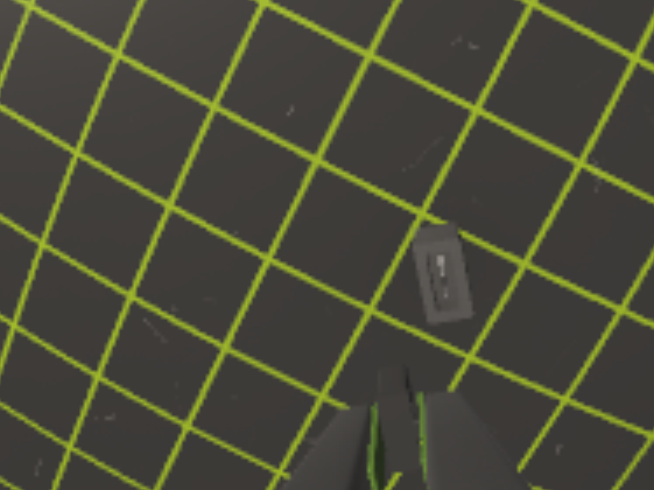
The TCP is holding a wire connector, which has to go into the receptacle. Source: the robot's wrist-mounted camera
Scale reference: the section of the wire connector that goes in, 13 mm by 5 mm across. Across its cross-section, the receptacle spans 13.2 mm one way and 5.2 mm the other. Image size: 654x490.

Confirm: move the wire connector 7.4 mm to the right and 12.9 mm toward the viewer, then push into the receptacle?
No. Tilt the wire connector's tail end 3° to the left and 3° away from the viewer, pivoting on its leading end. Then make that move, and push it straight in.
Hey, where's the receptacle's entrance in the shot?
(443, 282)
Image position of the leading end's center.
(398, 397)
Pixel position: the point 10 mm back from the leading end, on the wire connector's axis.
(399, 421)
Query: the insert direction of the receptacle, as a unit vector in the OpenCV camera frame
[0.05, -0.09, 0.99]
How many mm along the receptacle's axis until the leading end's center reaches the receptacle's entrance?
28.2 mm
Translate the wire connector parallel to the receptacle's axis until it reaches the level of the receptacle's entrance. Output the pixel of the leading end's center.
(405, 336)
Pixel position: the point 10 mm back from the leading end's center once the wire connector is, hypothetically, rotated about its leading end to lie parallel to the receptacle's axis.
(395, 424)
